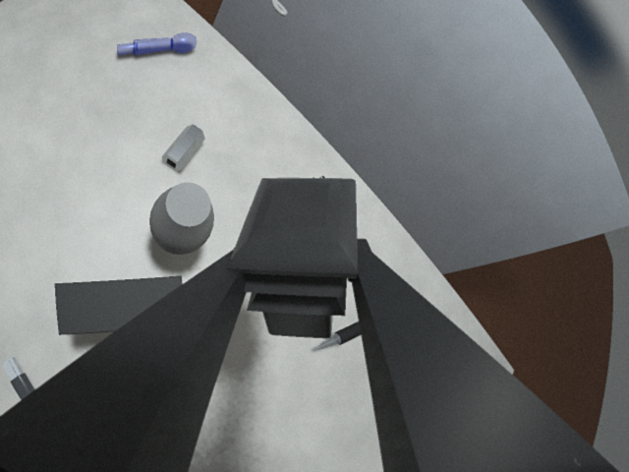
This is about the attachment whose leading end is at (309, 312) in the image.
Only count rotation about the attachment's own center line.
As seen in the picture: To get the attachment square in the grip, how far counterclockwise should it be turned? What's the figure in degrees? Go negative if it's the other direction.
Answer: 4
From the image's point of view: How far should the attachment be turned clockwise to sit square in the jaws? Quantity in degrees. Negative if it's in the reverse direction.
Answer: -4
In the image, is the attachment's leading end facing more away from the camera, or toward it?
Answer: away
